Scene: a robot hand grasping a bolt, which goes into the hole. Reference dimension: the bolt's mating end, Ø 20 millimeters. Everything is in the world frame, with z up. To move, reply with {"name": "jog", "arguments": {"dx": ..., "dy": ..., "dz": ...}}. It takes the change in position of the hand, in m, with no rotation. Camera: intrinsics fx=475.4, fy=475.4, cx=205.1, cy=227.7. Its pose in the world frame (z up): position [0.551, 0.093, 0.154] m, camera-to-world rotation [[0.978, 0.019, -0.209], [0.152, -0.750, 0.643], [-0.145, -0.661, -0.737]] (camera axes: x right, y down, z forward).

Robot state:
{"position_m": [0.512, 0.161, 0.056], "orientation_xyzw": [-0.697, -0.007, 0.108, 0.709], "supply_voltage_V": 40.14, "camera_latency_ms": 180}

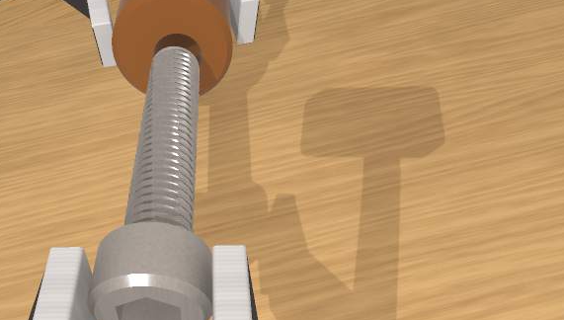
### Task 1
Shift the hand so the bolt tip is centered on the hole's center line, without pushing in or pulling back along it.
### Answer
{"name": "jog", "arguments": {"dx": 0.000, "dy": 0.000, "dz": -0.002}}

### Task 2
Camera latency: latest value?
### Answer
180 ms
